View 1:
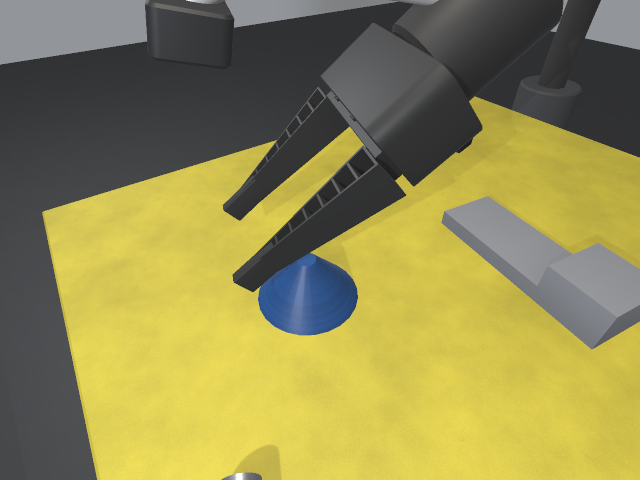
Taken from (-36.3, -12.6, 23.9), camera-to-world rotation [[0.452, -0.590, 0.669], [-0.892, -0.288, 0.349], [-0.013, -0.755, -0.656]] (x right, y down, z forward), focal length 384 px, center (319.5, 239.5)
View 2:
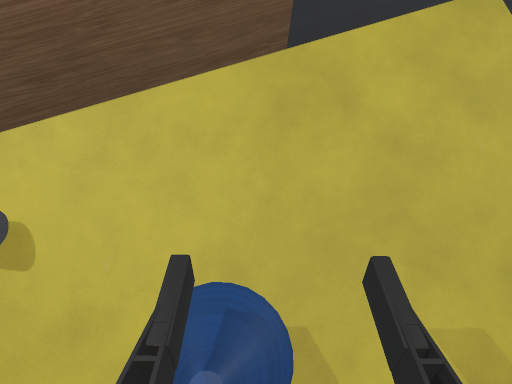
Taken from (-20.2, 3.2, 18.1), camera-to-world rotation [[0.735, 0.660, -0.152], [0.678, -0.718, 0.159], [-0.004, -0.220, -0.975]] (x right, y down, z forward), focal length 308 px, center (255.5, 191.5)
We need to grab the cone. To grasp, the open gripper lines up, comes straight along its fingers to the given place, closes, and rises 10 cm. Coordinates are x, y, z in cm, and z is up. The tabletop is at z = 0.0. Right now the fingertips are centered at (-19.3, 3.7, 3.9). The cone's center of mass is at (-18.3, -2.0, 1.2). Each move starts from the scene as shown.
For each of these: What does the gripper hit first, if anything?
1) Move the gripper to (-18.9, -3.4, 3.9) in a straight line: Nothing
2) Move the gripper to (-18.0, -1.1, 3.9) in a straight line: Nothing
